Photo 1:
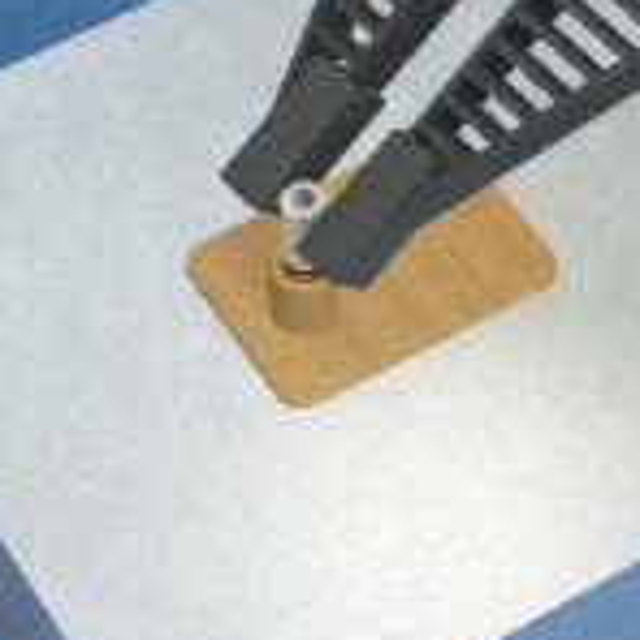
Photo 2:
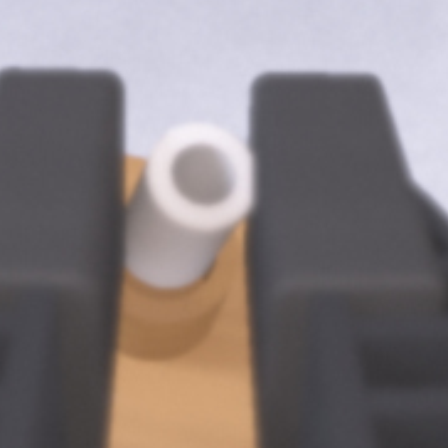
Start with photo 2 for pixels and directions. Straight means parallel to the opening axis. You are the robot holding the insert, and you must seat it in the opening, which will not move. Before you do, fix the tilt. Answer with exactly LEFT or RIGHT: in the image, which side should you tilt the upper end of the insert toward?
LEFT
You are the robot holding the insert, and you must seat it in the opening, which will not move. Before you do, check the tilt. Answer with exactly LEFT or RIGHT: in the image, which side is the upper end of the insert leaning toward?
RIGHT
